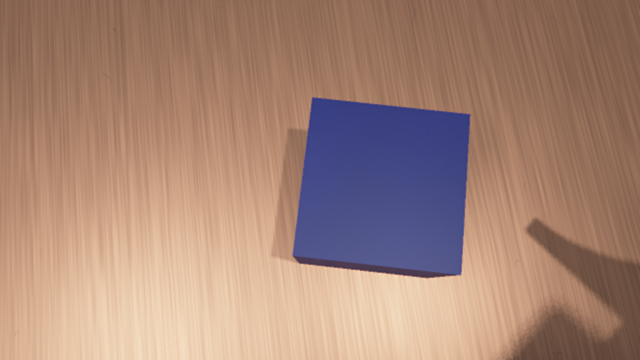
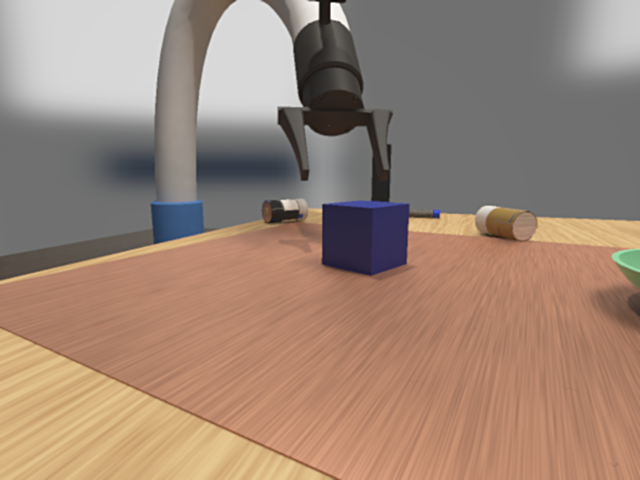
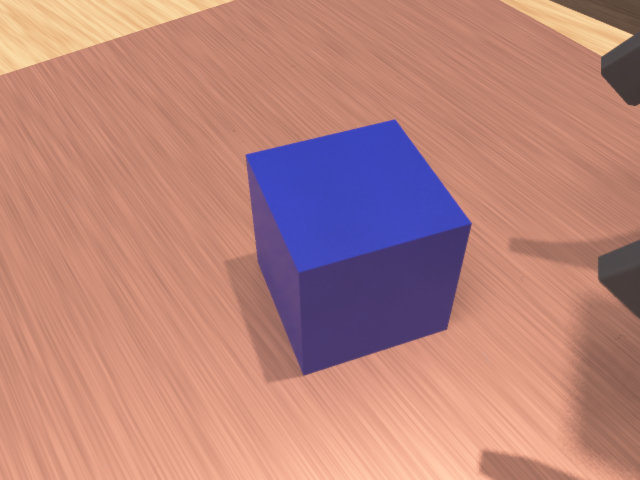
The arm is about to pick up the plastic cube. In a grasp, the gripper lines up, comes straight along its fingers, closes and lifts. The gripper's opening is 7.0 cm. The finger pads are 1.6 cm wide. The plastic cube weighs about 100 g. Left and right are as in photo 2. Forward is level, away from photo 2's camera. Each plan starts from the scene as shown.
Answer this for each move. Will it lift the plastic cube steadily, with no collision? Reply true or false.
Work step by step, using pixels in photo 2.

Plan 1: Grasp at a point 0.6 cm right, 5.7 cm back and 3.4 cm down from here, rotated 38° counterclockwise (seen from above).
Open fingertips: (328, 225) and (381, 216)
Their height above the table: 3.5 cm
Way in: clear.
The fingers overlap it by 2.1 cm from their tips.
Width at the pads: 4.8 cm
Once gripped, the pads press on it head-on.
Weight: about 100 g
Center of mass: (365, 234)
The pads can hold that.
Answer: true

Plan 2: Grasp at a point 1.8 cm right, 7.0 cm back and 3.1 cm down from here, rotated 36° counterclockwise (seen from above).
Open fingertips: (344, 222) and (399, 214)
Their height above the table: 3.8 cm
Way in: clear.
The fingers overlap it by 2.0 cm from their tips.
Width at the pads: 4.8 cm
Once gripped, the pads press on it head-on.
Weight: about 100 g
Center of mass: (365, 234)
The pads can hold that.
Answer: true

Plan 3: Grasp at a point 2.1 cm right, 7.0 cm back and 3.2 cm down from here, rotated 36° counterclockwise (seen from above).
Open fingertips: (349, 224) and (403, 216)
Their height above the table: 3.7 cm
Way in: clear.
The fingers overlap it by 2.3 cm from their tips.
Width at the pads: 4.8 cm
Once gripped, the pads press on it head-on.
Weight: about 100 g
Center of mass: (365, 234)
The pads can hold that.
Answer: true

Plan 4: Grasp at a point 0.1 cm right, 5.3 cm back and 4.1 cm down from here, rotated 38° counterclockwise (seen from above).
Open fingertips: (322, 232) and (374, 223)
Their height above the table: 2.9 cm
Way in: clear.
The fingers overlap it by 2.2 cm from their tips.
Width at the pads: 4.8 cm
Once gripped, the pads press on it head-on.
Weight: about 100 g
Center of mass: (365, 234)
The pads can hold that.
Answer: true

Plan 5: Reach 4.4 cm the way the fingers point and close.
Open fingertips: (313, 216) and (390, 214)
Their height above the table: 3.5 cm
Way in: clear.
The fingers overlap it by 0.6 cm from their tips.
They meet a corner or a slope.
That's too steep for friction to hold.
Answer: false
